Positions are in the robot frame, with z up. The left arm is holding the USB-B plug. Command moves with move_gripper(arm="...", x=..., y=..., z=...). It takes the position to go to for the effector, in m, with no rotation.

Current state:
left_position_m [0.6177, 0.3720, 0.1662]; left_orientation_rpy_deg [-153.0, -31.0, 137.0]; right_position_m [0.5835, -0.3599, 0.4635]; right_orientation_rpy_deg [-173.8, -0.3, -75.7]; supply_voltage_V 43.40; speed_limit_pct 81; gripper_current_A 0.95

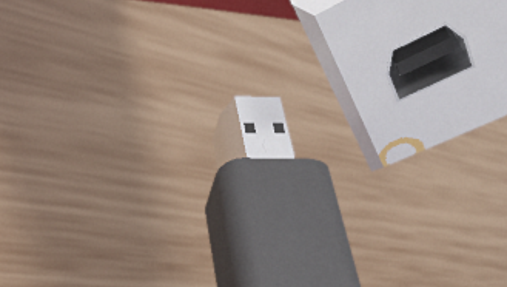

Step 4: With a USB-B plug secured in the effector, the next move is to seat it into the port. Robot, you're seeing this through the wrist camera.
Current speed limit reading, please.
81%
